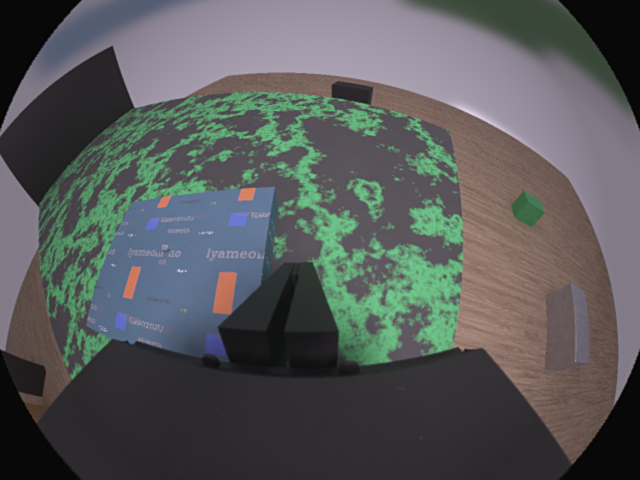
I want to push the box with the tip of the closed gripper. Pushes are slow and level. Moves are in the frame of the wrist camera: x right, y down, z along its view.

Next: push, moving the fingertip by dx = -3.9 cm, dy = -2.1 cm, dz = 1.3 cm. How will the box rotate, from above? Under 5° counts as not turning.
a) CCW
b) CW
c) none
a
